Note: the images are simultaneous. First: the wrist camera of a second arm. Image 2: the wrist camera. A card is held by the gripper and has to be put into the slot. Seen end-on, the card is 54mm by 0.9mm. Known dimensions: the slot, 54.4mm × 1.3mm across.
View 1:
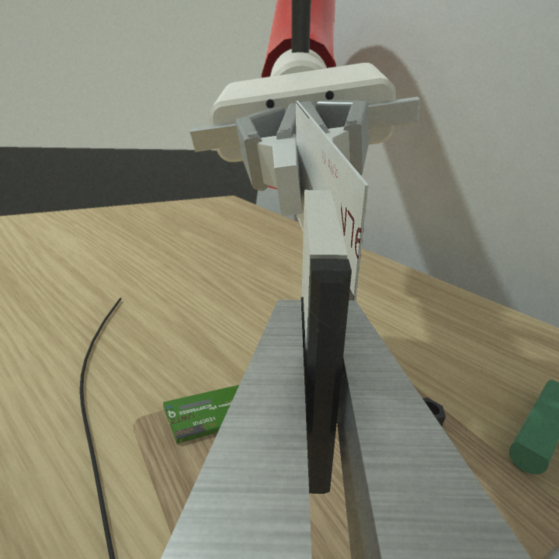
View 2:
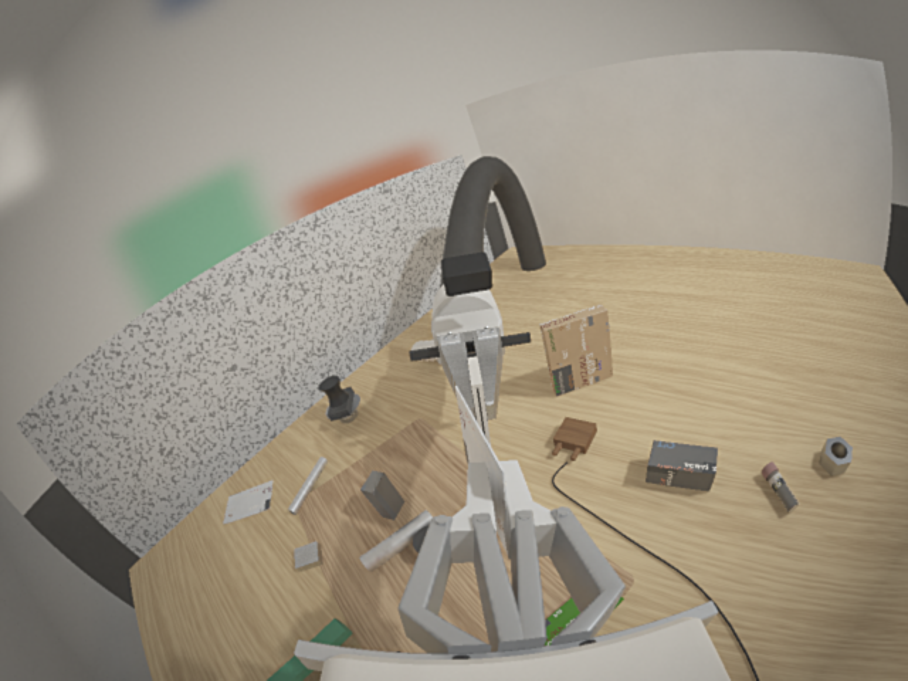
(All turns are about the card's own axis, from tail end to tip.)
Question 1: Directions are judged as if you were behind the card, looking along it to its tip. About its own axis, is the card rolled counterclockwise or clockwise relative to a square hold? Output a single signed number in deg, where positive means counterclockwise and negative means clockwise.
+6
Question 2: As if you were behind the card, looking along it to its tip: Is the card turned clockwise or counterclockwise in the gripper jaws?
Counterclockwise
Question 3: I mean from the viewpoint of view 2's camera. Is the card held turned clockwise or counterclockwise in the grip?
Counterclockwise
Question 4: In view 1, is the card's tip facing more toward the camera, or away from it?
Toward
